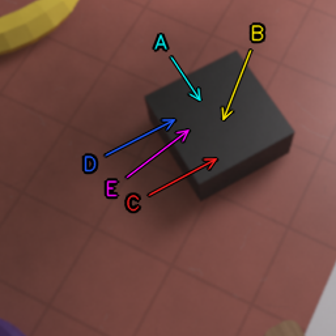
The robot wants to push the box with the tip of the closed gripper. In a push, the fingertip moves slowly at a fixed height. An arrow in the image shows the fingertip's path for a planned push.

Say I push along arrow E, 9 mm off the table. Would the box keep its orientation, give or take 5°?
No
